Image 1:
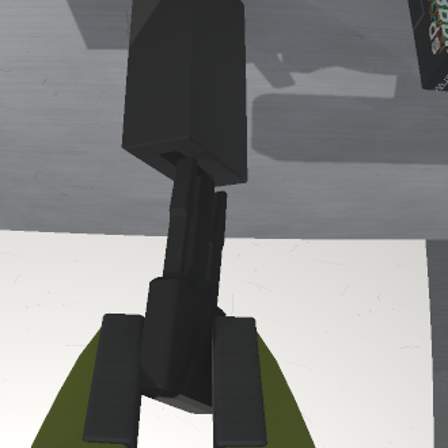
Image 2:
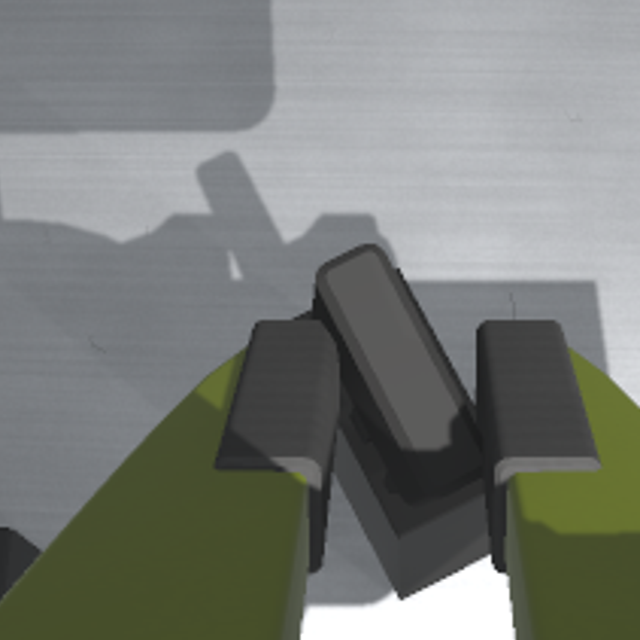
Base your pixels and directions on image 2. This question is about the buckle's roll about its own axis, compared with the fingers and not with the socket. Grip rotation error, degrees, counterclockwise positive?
+27.7°
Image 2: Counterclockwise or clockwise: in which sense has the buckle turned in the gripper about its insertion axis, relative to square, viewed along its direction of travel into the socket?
Counterclockwise
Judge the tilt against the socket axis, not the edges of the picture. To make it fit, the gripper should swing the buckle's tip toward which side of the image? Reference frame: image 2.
Right
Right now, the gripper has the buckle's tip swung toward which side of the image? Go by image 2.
Left
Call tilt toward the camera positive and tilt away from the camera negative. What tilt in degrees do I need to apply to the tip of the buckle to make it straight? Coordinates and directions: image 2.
+10.2°
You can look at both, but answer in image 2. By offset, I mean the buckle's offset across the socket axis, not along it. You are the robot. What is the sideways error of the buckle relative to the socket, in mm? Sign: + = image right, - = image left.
-4 mm
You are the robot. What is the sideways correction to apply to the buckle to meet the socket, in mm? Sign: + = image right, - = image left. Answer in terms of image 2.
+4 mm
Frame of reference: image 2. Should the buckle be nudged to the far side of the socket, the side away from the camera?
Yes
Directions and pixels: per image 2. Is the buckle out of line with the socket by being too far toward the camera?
Yes
